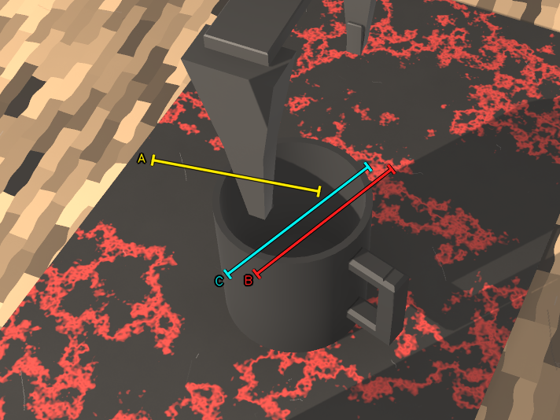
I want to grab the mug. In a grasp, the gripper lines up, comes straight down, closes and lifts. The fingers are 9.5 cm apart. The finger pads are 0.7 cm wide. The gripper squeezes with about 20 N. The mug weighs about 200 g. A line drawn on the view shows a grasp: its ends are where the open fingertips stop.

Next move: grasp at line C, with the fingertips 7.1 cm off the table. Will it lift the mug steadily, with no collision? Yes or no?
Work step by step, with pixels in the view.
Open fingertips: (227, 274) and (368, 166)
Way in: clear.
The fingers overlap it by 1.2 cm from their tips.
Width at the pads: 7.7 cm
Once gripped, the pads press on it about 10° from head-on.
Weight: about 200 g
Center of mass: (303, 259), 0.1 cm horizontally from the middle of where it's gripped
The pads can hold that.
Answer: Yes
